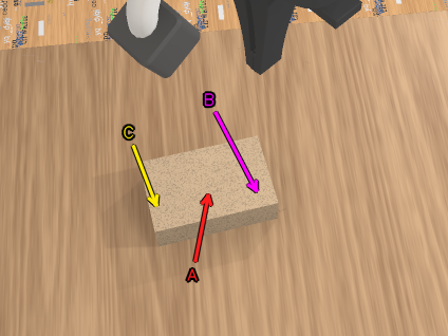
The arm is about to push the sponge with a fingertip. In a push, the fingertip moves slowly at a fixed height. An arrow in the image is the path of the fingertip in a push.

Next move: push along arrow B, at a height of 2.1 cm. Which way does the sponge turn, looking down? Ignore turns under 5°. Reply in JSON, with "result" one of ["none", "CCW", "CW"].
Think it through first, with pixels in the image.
The push goes from (215, 112) to (256, 190).
In the image, it goes mostly down.
The center of mass is at (208, 190). Projected to the push's height, it's at (208, 185).
The push's line passes right of the center of mass.
Pushing down, right of the center of mass, turns it clockwise.
Answer: {"result": "CW"}
